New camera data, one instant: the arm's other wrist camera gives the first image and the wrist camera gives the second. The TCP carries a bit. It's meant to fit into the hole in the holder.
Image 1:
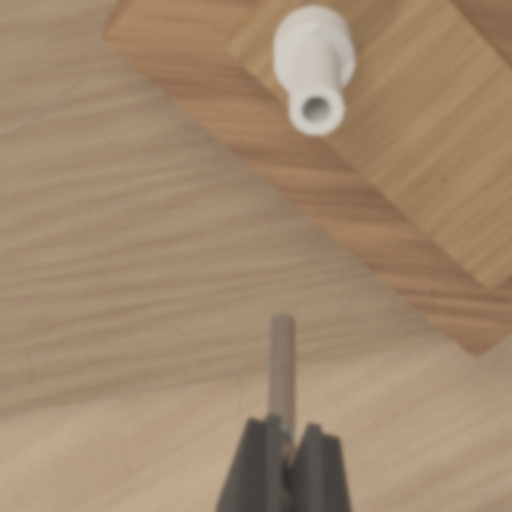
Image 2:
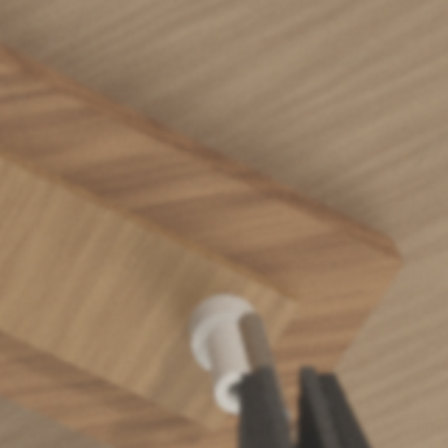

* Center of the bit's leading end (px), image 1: (282, 321)
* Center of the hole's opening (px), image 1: (316, 109)
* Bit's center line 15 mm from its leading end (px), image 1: (281, 397)
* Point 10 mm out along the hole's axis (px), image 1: (318, 150)
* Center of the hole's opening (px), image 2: (239, 392)
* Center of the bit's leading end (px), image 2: (249, 321)
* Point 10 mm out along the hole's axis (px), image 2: (248, 433)
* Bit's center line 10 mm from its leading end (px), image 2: (261, 363)
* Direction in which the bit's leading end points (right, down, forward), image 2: [-0.01, -0.29, 0.96]
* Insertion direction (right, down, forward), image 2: [0.00, -0.29, 0.96]
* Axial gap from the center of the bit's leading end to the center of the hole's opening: 17 mm
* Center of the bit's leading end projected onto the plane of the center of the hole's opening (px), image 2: (233, 260)
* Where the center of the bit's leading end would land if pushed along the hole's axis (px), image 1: (282, 248)

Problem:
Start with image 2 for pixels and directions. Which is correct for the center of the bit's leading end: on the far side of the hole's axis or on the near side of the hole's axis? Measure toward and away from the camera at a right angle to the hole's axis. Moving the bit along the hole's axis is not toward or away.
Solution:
Near side

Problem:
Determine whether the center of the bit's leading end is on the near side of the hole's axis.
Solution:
Yes

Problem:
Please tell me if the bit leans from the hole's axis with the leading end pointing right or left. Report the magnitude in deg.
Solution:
0°

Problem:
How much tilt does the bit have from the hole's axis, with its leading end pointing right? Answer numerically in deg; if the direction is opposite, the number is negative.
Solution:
0
